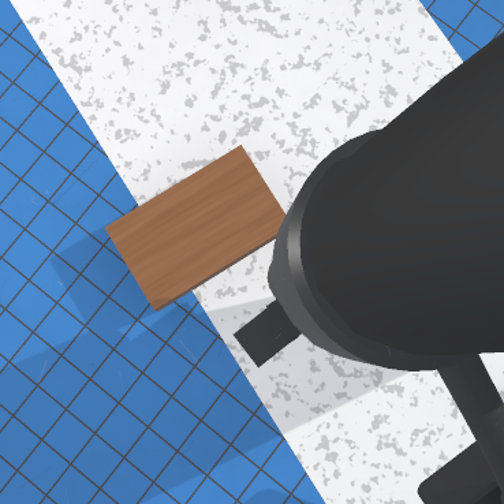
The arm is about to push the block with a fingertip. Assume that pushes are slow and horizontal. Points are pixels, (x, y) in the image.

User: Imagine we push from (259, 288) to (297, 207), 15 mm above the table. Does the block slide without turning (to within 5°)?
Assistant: No.
